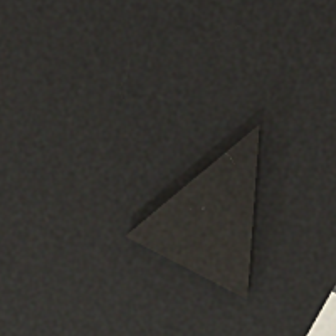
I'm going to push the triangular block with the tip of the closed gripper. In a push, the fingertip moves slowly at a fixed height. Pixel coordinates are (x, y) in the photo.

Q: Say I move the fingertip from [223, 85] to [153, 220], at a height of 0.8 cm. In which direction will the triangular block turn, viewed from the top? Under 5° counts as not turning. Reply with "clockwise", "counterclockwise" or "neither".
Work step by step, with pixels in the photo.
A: In the photo, it goes mostly down.
The center of mass is at [210, 220].
The push's line passes left of the center of mass.
Pushing down, left of the center of mass, turns it counterclockwise.
Answer: counterclockwise
